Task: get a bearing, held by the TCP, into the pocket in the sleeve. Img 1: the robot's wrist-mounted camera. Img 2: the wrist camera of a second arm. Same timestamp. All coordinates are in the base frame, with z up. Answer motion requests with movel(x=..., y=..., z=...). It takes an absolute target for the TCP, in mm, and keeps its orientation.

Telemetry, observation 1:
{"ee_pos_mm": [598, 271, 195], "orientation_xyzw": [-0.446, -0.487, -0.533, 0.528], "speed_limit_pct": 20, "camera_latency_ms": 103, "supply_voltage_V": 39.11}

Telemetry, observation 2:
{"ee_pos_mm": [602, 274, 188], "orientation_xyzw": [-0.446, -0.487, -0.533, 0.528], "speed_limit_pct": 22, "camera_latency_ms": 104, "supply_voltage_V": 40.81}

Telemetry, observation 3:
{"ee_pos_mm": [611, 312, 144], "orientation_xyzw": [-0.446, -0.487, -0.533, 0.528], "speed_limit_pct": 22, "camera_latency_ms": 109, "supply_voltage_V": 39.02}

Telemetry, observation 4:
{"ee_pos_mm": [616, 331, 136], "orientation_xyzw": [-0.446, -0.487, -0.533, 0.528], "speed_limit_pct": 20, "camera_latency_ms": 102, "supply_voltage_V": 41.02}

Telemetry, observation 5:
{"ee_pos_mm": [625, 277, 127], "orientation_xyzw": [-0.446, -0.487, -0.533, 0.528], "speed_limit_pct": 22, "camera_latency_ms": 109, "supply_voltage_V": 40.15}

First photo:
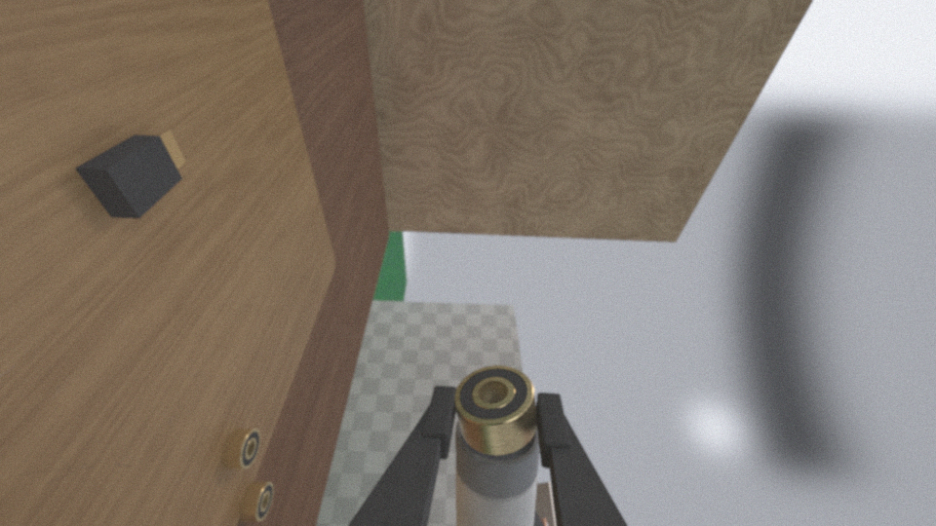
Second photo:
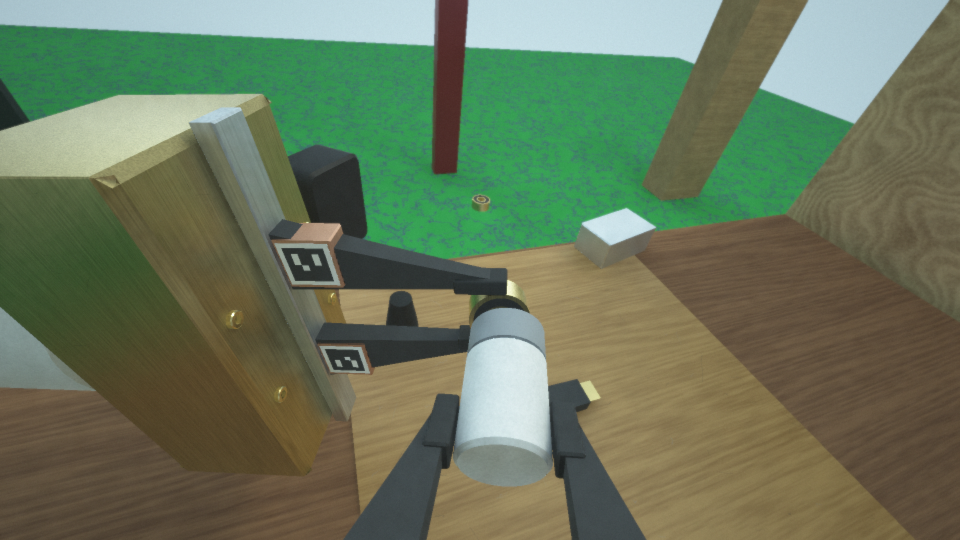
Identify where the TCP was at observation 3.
[611, 312, 144]
